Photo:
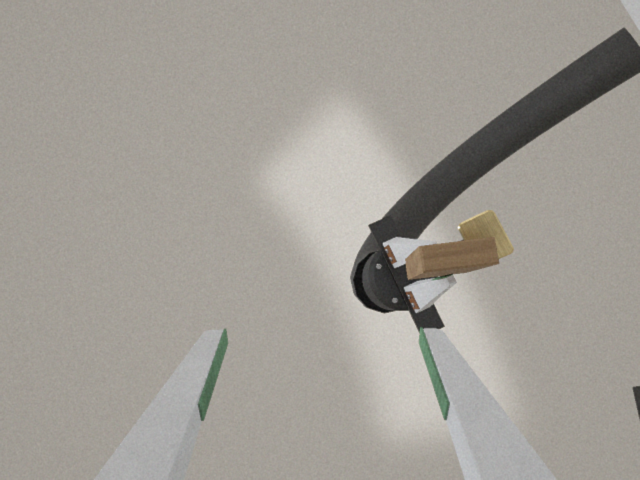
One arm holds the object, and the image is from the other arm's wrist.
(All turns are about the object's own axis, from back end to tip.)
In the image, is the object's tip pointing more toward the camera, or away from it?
Toward

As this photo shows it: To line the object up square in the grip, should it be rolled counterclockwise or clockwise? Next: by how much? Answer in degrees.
Counterclockwise, 18°
